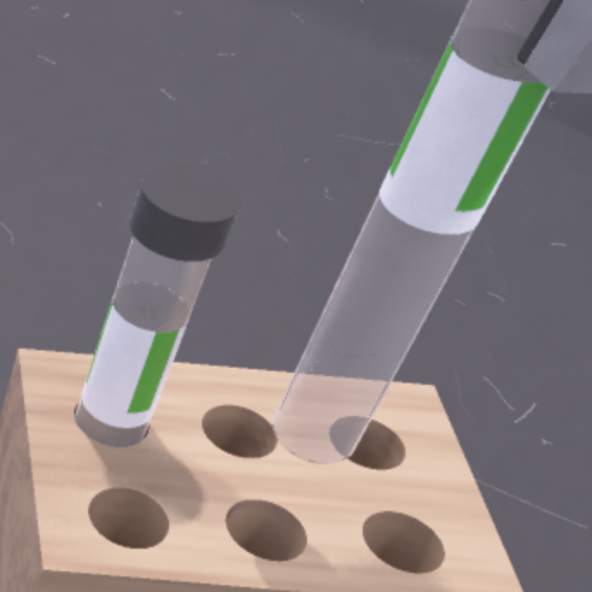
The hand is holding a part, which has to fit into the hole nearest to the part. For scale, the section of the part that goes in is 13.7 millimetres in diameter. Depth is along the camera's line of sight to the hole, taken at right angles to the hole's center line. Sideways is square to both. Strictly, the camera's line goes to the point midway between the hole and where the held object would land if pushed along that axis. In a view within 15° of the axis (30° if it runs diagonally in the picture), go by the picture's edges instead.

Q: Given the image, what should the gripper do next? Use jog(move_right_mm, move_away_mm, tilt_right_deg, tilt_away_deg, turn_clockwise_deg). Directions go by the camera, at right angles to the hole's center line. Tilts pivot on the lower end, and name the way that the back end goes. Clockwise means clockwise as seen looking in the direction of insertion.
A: jog(0.3, 0.1, 0, 0, 0)
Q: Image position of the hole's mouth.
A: (266, 529)
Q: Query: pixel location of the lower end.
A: (311, 437)
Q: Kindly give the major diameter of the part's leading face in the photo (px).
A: 78 px
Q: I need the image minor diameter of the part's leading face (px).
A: 47 px
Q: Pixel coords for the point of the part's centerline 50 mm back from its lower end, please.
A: (435, 192)
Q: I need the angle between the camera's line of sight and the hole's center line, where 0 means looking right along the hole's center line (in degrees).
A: 46°
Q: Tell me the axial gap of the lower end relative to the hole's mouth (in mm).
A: 24.0 mm
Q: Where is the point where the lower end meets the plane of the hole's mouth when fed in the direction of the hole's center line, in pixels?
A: (264, 529)
